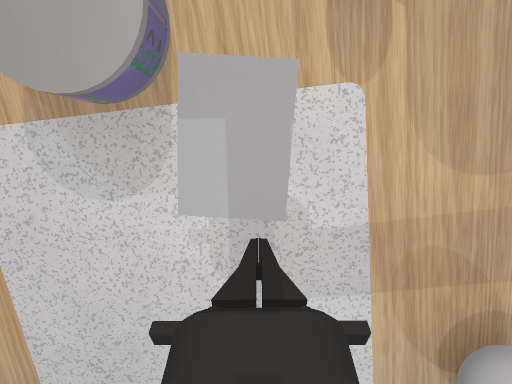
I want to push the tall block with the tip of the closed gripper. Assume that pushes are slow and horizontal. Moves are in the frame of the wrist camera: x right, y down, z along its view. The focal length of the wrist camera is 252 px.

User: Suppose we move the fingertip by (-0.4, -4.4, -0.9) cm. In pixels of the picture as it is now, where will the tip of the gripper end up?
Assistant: (251, 169)

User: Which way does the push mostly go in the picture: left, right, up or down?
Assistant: up

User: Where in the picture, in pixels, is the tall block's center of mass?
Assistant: (245, 141)

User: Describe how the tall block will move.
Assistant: It slides along with almost no turn.

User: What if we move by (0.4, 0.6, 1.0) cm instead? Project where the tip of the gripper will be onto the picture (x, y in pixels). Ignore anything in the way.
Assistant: (265, 252)
